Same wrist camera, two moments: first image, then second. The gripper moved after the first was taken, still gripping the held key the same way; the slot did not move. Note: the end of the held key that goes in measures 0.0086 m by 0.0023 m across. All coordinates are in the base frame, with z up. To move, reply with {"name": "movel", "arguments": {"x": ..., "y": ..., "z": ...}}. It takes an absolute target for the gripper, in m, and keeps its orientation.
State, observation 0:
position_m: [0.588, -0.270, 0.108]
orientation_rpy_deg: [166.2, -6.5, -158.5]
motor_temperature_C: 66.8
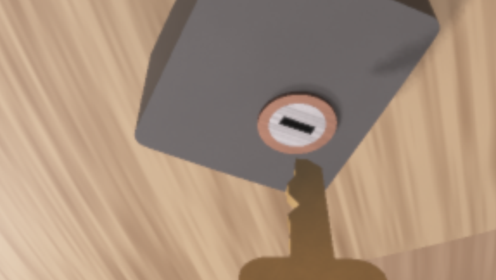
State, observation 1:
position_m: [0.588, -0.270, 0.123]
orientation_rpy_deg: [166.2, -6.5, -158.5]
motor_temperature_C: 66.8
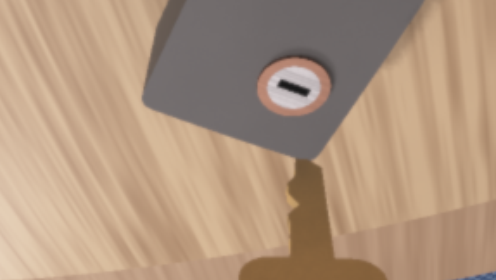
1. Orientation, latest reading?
[166.2, -6.5, -158.5]
